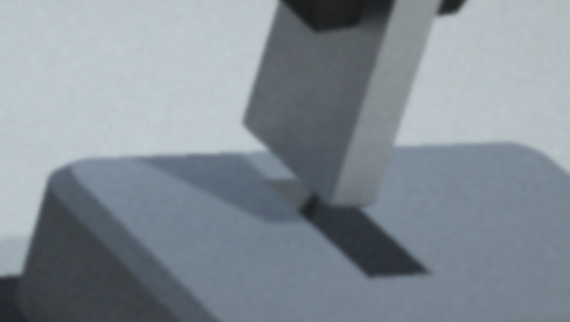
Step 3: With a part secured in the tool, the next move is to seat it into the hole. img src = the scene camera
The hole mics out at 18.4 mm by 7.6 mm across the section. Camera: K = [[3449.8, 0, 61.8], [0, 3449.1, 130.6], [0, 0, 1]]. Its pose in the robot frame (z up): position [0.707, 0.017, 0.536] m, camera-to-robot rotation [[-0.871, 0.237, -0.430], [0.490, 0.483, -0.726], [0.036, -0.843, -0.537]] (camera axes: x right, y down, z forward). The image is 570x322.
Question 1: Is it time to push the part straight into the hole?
Not yet. Shift the part 5.4 mm right and 1.4 mm closer to the camera. Then guide it straight in.

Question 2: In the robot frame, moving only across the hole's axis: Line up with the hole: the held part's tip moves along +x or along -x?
-x

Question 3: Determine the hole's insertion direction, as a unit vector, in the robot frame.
[0.24, 0.00, -0.97]

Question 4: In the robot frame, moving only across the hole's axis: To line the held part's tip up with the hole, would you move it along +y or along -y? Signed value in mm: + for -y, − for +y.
-4.7

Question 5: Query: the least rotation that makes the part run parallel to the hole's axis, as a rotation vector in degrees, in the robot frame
[0, 0, 0]

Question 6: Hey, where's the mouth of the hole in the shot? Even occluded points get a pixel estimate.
[346, 226]

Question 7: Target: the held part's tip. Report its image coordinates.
[305, 167]

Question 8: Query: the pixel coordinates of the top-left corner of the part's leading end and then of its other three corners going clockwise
[246, 129], [281, 128], [366, 206], [330, 207]

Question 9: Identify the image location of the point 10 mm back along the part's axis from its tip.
[334, 74]

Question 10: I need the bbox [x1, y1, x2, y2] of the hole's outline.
[262, 177, 433, 278]

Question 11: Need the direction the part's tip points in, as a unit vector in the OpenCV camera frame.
[-0.24, 0.88, 0.42]

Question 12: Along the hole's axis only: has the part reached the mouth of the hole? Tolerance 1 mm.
no

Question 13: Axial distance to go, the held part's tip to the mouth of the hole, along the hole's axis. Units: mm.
3.9 mm

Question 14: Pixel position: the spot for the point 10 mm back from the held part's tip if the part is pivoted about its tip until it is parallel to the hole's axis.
[334, 74]
